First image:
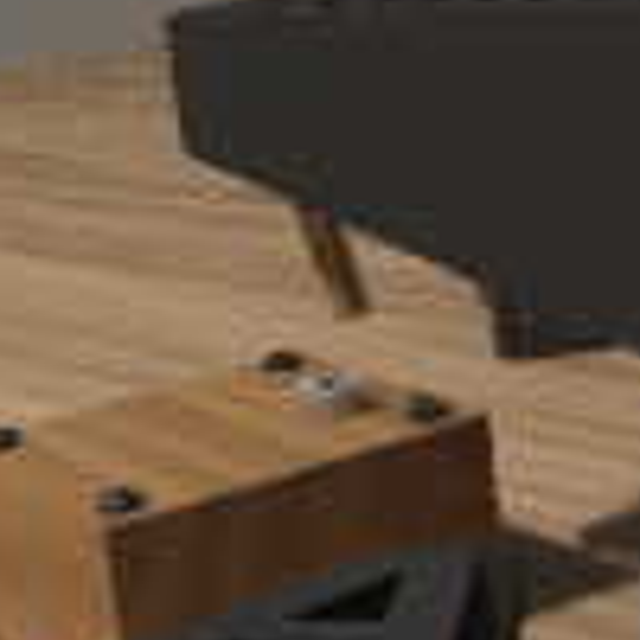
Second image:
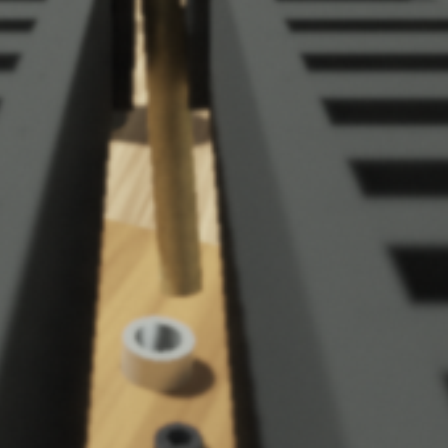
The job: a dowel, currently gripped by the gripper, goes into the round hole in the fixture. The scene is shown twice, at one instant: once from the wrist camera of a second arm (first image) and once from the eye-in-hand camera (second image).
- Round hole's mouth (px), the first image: (327, 382)
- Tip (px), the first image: (352, 315)
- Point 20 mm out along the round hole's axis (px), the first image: (308, 232)
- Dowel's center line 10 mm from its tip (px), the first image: (328, 243)
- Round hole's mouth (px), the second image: (158, 337)
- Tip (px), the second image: (181, 288)
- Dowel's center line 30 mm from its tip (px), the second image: (163, 27)
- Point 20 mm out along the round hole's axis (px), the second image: (169, 179)
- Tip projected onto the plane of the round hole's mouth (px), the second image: (176, 358)
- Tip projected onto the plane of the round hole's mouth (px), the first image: (360, 380)
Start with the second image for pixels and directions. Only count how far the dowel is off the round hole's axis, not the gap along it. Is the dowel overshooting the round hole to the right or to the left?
right
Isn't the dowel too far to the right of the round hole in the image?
Yes
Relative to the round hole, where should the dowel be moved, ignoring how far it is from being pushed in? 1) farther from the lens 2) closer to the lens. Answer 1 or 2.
1
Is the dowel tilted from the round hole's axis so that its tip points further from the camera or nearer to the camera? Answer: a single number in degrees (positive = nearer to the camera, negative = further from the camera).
+8
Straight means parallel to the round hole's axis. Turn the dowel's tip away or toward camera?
away
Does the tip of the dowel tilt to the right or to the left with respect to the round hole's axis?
Right
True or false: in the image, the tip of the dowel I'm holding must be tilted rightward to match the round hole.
False
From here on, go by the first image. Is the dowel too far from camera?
No
